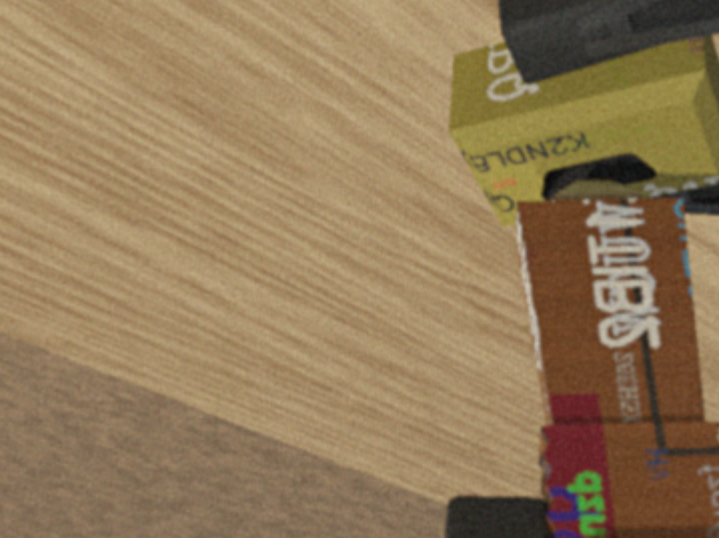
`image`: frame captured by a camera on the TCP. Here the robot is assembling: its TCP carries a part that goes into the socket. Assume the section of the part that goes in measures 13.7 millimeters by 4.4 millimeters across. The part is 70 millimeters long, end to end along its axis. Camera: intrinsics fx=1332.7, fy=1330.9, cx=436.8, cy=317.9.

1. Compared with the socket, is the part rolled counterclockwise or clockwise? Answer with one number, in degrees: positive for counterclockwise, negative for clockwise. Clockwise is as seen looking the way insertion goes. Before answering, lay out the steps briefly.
Across its leading end, its midline runs from (570, 187) to (617, 185)
Matched to the socket, that would run from (571, 193) to (616, 179)
So it's rolled about 21° clockwise
Answer: -21
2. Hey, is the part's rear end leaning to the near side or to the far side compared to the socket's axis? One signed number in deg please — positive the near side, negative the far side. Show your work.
Leading end at (593, 186)
30 mm back along its center line: (618, 371)
If it were straight, that would be at (597, 391)
The difference has a component of 17.0 px to the near side
At about 4.87 px/mm, that's 17.0 / 4.87 = 3.5 mm
Its rear end leans asin(3.5 / 30) = 7° that way, so its leading end points to the far side
Answer: 7
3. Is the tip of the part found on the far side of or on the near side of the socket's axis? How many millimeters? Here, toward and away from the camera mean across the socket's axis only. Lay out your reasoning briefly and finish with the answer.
Leading end at (593, 186), socket at (594, 176)
Gap along the axis ≈ 4.3 mm
Pushed straight in, it lands at (593, 160)
Its miss has a component of 15.8 px to the near side
Scale that way ≈ 5.25 px/mm
Offset = 15.8 / 5.25 = 3.0 mm
Answer: Near side, 3.0 mm
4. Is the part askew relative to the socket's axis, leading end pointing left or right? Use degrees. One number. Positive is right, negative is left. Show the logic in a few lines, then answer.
Leading end at (593, 186)
30 mm back along its center line: (618, 371)
If it were straight, that would be at (597, 391)
The difference has a component of 21.2 px right
At about 9.15 px/mm, that's 21.2 / 9.15 = 2.3 mm
Its rear end leans asin(2.3 / 30) = 4° that way, so its leading end points left
Answer: -4
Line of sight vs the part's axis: 43 deg
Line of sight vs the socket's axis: 49 deg
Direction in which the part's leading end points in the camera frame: [-0.01, -0.74, 0.67]
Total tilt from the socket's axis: 8 deg
